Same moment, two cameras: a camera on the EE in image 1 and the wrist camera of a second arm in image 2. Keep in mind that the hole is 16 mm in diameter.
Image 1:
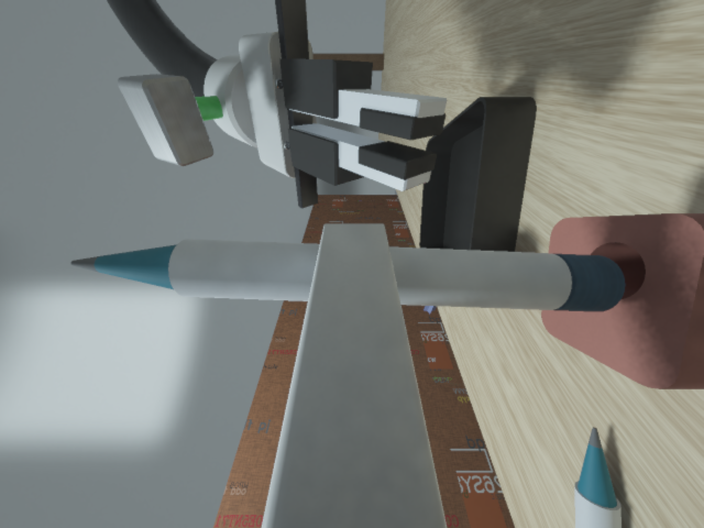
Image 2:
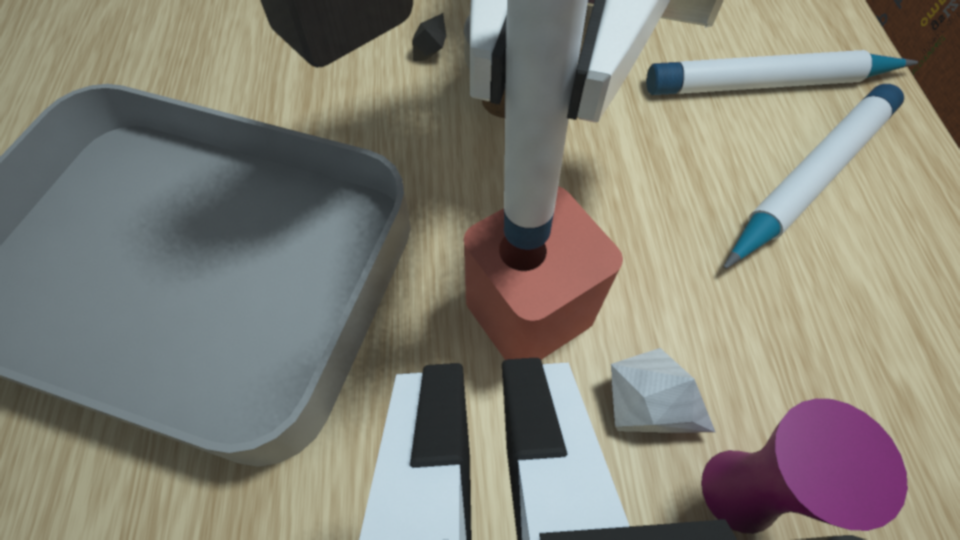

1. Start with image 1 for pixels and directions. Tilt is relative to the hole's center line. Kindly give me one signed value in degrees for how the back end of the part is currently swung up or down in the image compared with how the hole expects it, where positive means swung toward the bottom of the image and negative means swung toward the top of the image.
-2°
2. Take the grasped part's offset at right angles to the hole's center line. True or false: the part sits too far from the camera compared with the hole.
False
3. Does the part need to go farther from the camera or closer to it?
Farther from the camera, by 1.9 mm.
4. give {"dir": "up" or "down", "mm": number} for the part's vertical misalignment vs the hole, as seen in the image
{"dir": "down", "mm": 3.5}
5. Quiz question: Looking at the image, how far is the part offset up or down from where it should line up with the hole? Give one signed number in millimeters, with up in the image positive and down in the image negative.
-3.5 mm
